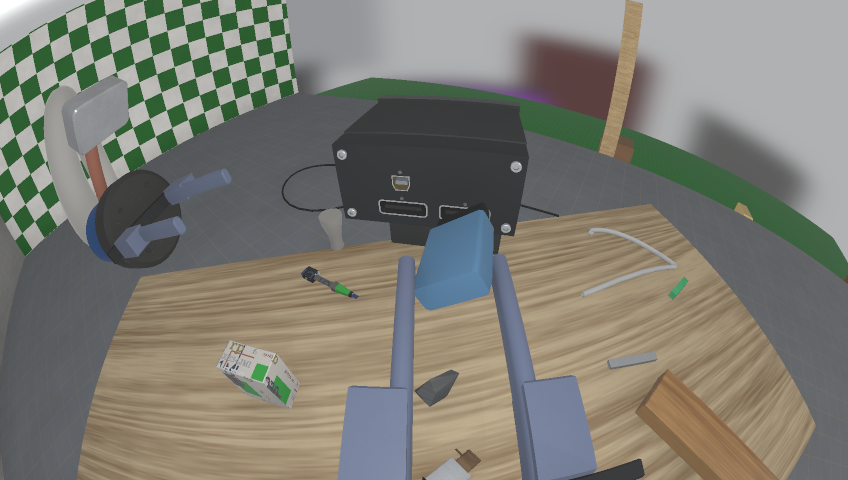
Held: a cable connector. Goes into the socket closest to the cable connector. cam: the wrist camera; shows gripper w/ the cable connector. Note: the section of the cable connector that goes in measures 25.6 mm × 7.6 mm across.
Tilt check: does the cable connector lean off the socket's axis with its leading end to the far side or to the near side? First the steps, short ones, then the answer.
If it were straight, the cable connector would be seen about 36° from end-on
It's seen about 33° from end-on
Its back end leans 36 - 33 = 3° to the near side, so its leading end points to the far side
Final answer: far side
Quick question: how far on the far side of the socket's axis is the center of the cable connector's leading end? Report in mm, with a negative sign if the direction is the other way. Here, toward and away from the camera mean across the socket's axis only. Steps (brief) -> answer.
Leading end at (463, 217), socket at (464, 214)
Gap along the axis ≈ 12.7 mm
Pushed straight in, it lands at (465, 203)
Its miss has a component of 11.7 px to the near side
Scale that way ≈ 1.56 px/mm
Offset = 11.7 / 1.56 = 7.5 mm
Final answer: -7.5
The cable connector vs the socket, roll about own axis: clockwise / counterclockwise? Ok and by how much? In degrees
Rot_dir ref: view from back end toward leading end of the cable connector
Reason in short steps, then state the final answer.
Across its leading end, its midline runs from (441, 226) to (487, 207)
Matched to the socket, that would run from (437, 214) to (489, 220)
So it's rolled about 32° counterclockwise
Final answer: 32 deg counterclockwise
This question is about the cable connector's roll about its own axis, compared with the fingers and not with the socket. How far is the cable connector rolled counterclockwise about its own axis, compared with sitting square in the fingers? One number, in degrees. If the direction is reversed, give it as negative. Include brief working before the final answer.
Across its leading end, its midline runs from (441, 226) to (487, 207)
Square in the fingers, that would run from (437, 214) to (489, 219)
So it's rolled about 31° counterclockwise
Final answer: 31
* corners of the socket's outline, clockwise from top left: (440, 206), (489, 211), (487, 223), (440, 218)
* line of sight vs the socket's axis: 36 deg
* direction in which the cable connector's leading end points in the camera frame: [0.19, -0.59, 0.78]
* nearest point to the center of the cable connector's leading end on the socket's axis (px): (462, 229)
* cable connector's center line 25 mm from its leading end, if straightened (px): (457, 251)
